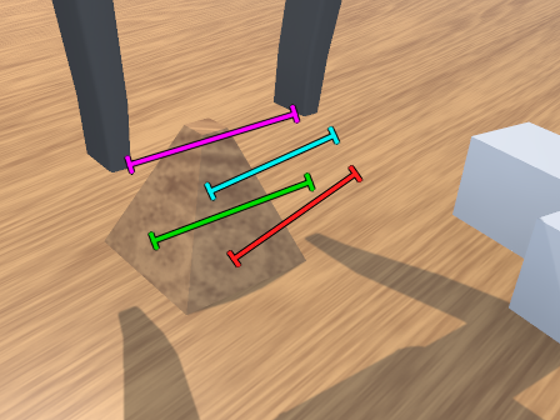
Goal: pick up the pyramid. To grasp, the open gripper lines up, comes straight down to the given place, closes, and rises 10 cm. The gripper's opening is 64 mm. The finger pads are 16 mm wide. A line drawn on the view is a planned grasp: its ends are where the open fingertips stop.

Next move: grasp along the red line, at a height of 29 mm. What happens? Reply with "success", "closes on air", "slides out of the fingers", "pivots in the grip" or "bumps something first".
closes on air
